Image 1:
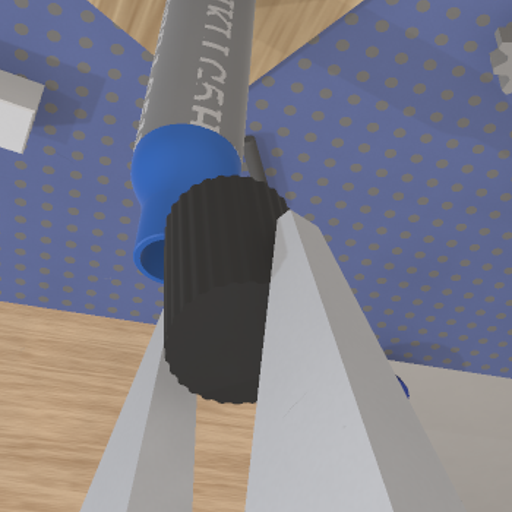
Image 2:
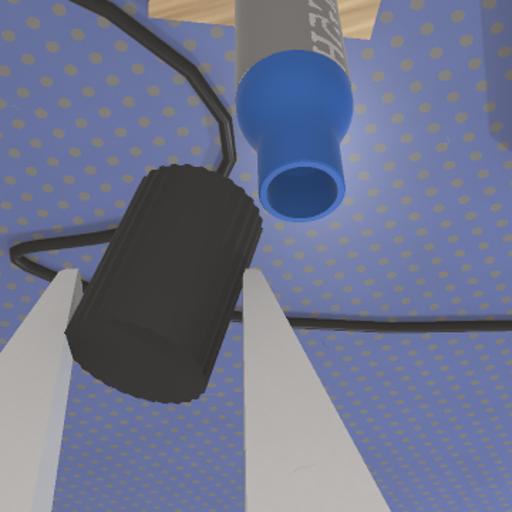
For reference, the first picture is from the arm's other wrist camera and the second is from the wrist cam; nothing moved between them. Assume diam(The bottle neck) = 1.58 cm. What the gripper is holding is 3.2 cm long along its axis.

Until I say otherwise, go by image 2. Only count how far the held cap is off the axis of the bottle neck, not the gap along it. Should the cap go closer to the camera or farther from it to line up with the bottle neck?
Farther
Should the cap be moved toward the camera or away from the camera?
away from the camera
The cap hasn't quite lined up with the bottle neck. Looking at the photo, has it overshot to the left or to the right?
It has overshot to the left.
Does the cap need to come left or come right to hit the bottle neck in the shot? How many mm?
Right, 18.4 mm
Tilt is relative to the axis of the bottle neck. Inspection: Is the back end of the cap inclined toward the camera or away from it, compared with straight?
The back end is inclined 3° away from the camera.
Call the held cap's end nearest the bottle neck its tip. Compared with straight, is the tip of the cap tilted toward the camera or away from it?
The tip is tilted 3° toward the camera.
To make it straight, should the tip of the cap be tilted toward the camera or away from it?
The tip should be tilted 3° away from the camera.
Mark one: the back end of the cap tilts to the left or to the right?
left
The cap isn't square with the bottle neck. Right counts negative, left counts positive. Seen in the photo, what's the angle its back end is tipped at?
17°
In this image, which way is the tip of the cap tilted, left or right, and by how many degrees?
Right, 17 degrees
